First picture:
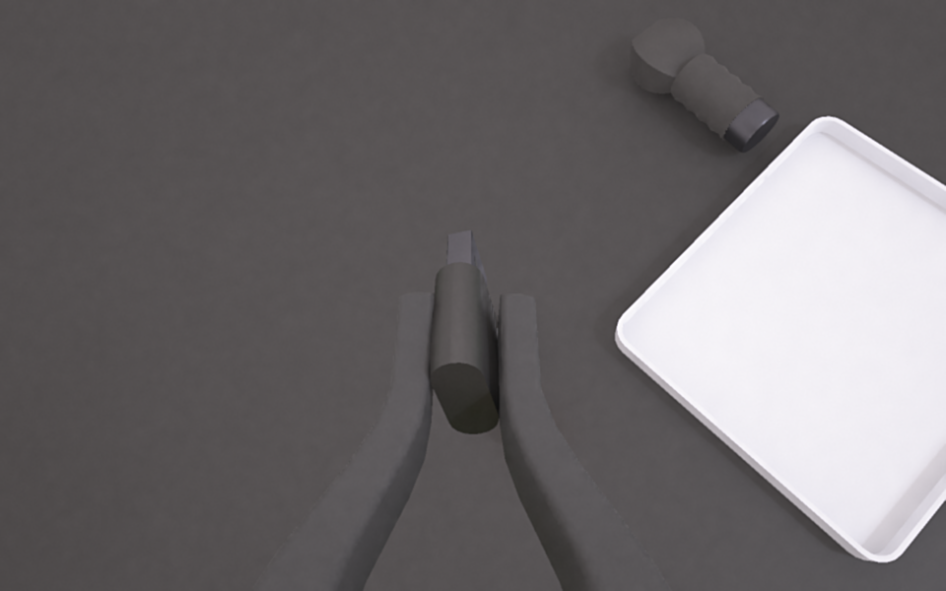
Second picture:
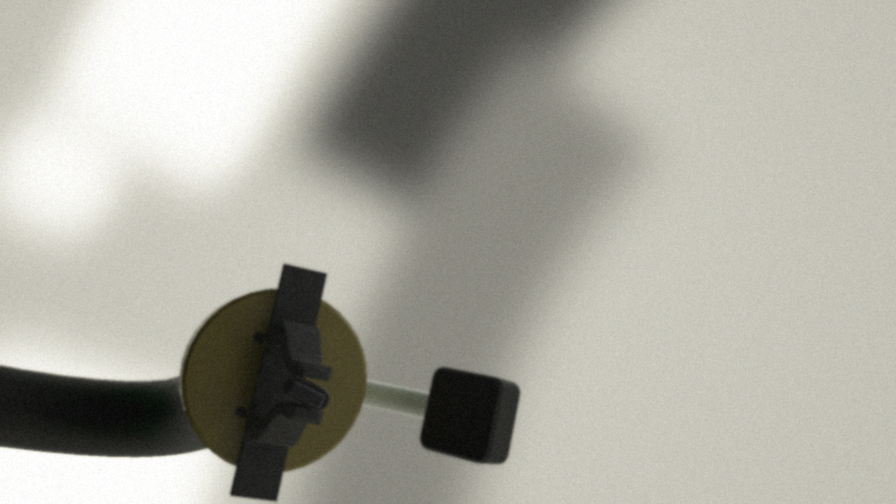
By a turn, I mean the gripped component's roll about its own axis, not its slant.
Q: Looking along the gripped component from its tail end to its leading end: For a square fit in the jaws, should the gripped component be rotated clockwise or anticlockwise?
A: Clockwise
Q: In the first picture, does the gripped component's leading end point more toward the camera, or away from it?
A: Away
